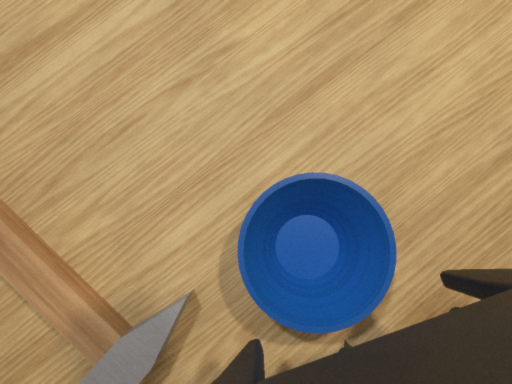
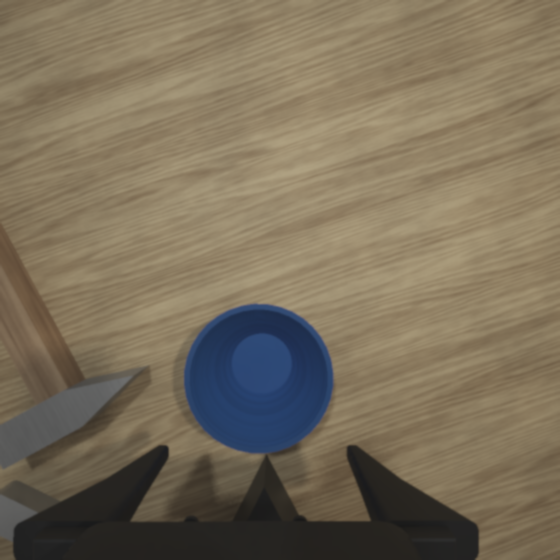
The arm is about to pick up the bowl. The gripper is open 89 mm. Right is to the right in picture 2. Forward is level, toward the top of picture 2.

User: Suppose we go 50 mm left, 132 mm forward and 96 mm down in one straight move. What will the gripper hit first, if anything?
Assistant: The bowl
